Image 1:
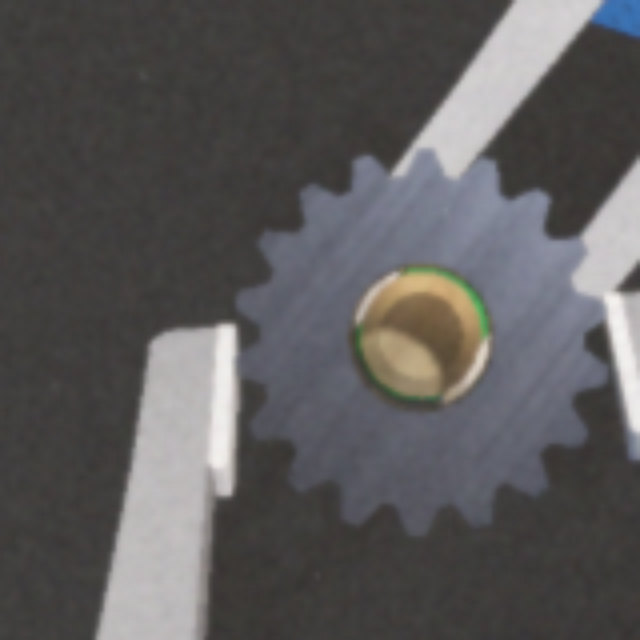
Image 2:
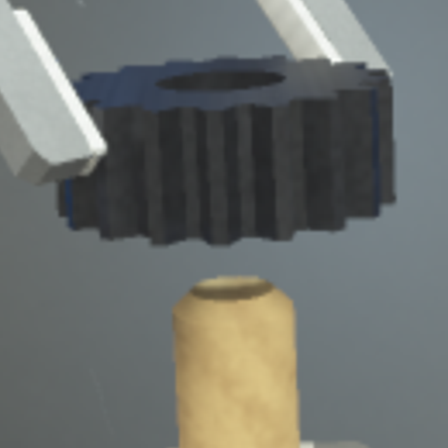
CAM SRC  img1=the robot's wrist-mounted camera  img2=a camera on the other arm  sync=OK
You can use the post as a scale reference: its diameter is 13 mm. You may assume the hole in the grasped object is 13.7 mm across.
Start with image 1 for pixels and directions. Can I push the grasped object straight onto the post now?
Yes. It's lined up and straight, so push it straight on.
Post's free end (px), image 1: (421, 334)
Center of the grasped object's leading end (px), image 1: (421, 336)
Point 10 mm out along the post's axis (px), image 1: (421, 335)
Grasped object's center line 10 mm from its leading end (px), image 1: (421, 337)
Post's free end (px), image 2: (231, 288)
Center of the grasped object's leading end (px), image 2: (226, 202)
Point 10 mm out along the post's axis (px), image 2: (227, 196)
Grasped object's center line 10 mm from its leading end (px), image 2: (222, 108)
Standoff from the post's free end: 9.4 mm
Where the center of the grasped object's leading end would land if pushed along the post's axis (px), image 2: (231, 288)
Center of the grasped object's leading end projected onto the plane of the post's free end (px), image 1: (421, 335)
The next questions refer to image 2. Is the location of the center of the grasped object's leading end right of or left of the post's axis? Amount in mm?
0.1 mm left
